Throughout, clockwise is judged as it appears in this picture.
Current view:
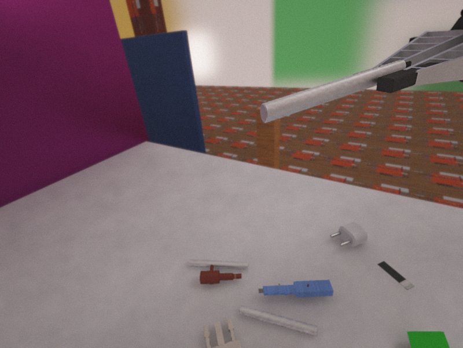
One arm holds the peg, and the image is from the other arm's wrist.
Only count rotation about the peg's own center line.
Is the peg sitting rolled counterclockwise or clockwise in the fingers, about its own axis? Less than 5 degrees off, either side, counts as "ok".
clockwise
